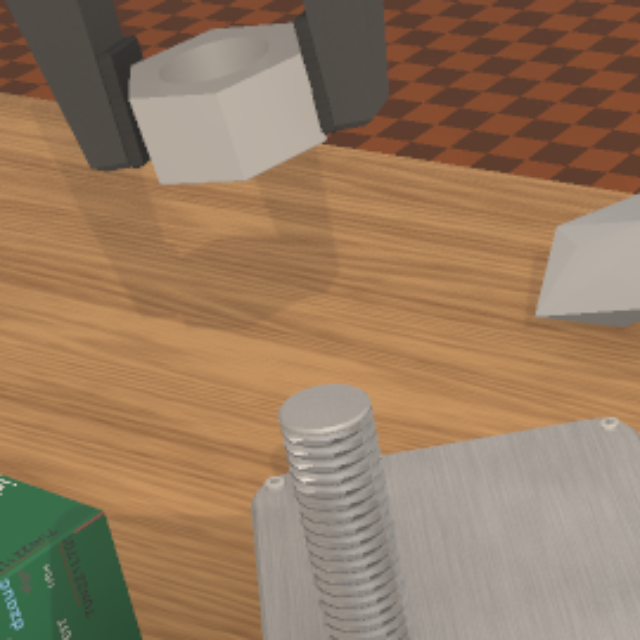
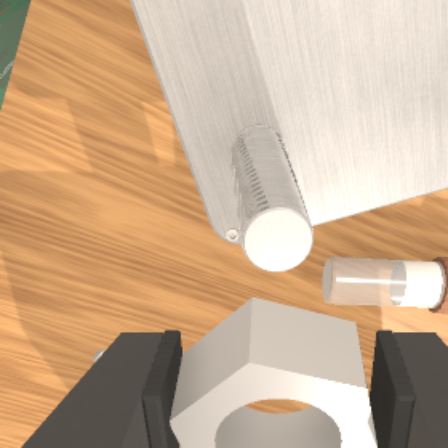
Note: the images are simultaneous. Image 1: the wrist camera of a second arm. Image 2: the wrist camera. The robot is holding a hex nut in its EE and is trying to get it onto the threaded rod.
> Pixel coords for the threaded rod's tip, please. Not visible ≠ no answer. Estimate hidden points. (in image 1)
[324, 406]
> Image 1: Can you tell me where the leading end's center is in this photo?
[242, 145]
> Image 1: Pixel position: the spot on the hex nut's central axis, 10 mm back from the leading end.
[221, 83]
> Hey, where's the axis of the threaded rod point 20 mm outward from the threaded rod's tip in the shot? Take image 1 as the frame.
[301, 297]
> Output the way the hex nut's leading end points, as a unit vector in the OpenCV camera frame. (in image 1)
[0.19, 0.78, 0.60]
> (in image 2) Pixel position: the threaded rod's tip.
[278, 242]
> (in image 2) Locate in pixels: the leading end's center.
[278, 374]
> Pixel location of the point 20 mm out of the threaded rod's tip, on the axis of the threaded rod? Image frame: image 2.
[290, 295]
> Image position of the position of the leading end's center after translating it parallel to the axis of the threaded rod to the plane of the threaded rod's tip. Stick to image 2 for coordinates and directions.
[254, 232]
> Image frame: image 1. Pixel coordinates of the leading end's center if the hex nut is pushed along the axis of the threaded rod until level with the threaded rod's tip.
[296, 399]
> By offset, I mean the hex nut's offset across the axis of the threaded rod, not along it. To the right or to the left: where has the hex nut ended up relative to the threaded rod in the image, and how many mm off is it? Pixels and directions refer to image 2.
To the left, 4.6 mm
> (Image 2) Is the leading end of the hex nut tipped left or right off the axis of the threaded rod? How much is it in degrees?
Right, 6 degrees
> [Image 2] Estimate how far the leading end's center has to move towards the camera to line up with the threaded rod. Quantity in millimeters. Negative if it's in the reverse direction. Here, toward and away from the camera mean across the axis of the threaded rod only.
-3.3
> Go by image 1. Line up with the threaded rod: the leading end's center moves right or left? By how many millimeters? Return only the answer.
Right, 4.2 mm
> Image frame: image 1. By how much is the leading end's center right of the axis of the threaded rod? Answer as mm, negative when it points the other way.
-4.2
